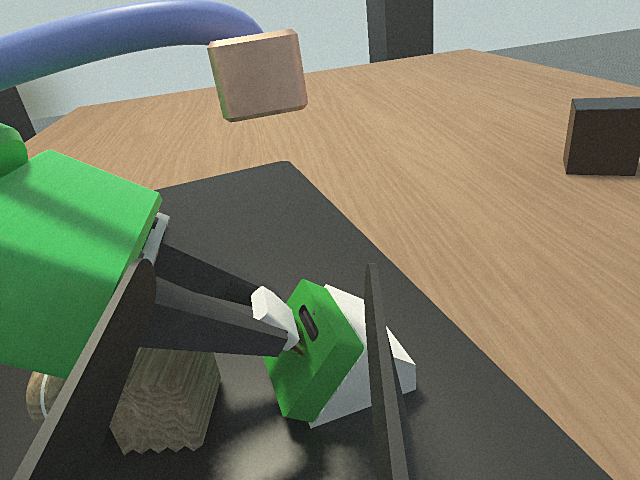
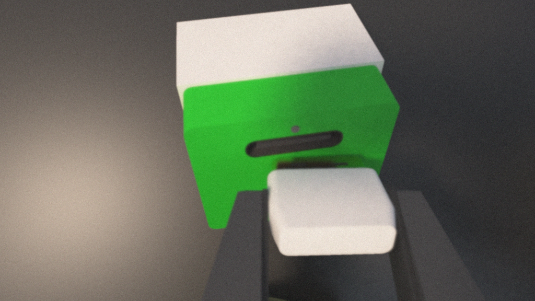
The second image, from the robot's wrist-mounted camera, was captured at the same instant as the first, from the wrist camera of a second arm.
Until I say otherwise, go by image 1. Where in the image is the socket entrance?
(308, 322)

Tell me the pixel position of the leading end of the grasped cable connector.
(300, 339)

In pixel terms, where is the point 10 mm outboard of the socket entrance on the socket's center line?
(289, 315)

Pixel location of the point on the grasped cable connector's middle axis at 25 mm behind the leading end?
(262, 306)

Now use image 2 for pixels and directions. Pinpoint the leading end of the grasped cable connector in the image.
(316, 164)

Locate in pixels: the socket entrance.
(294, 144)

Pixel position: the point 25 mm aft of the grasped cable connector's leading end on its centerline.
(335, 233)

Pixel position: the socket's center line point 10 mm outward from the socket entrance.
(303, 176)

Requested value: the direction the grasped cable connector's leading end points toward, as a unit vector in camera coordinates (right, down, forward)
[-0.03, -0.51, 0.86]

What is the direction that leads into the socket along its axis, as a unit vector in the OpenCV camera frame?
[-0.15, -0.74, 0.65]

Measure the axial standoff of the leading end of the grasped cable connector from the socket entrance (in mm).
2 mm

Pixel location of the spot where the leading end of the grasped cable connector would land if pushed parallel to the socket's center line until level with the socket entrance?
(314, 158)

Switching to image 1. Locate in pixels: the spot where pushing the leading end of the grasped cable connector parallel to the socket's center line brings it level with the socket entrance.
(304, 341)

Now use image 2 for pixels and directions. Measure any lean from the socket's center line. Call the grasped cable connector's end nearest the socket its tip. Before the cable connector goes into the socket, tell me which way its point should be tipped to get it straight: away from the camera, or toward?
Toward

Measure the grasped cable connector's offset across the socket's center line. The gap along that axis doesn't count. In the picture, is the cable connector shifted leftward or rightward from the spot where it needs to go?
It's shifted rightward.

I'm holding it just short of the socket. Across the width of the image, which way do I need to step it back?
To the left.

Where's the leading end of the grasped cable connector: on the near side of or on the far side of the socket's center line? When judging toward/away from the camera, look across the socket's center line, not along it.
far side

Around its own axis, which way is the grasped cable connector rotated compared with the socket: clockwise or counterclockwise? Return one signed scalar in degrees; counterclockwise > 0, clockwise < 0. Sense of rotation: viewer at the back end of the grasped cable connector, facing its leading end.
-3

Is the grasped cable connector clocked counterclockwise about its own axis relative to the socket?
no

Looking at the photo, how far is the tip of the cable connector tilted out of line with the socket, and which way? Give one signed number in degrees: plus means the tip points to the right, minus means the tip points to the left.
2°

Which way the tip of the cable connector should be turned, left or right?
It should be turned to the left.
